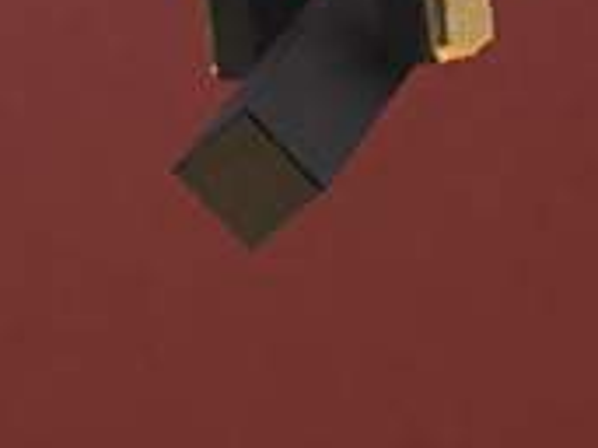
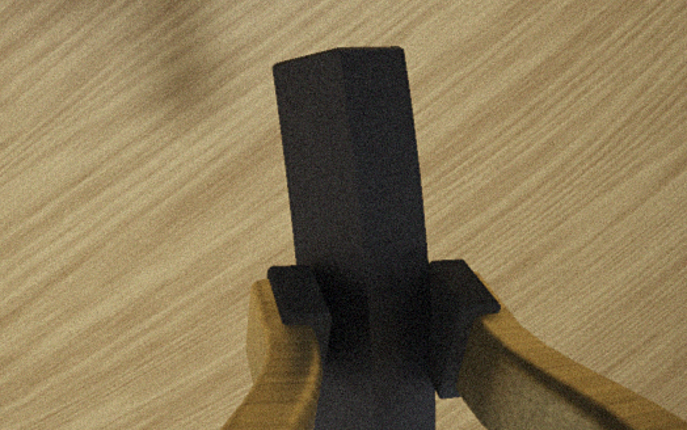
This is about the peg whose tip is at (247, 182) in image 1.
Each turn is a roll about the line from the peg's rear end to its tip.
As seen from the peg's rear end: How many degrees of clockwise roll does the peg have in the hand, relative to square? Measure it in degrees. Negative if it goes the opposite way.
30
